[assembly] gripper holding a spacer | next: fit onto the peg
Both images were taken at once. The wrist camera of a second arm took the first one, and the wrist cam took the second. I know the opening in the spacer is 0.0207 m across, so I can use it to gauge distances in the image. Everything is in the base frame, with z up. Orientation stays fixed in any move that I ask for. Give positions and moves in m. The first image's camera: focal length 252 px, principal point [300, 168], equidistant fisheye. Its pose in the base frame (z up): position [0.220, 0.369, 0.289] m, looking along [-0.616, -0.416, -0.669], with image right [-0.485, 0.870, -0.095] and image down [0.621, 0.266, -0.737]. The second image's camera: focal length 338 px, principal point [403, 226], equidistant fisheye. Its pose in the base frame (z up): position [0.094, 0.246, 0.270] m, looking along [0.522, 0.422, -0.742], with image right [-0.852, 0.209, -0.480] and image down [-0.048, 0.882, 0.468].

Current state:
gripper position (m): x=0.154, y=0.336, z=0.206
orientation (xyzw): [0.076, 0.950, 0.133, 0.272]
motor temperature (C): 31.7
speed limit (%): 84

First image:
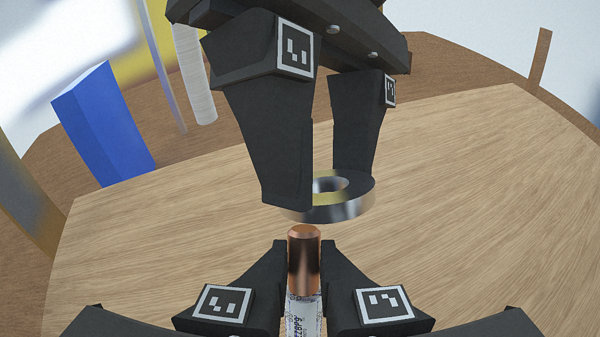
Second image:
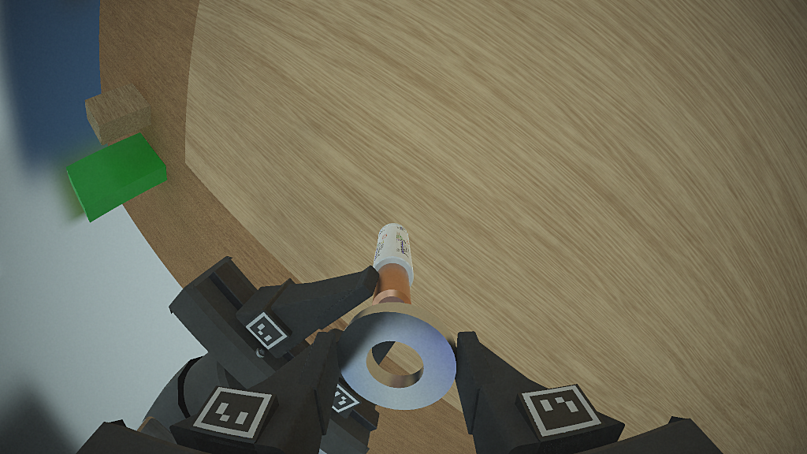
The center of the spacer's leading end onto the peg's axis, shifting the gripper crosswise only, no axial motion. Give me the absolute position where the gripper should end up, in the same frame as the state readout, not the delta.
x=0.155, y=0.325, z=0.204
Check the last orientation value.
[0.076, 0.950, 0.133, 0.272]
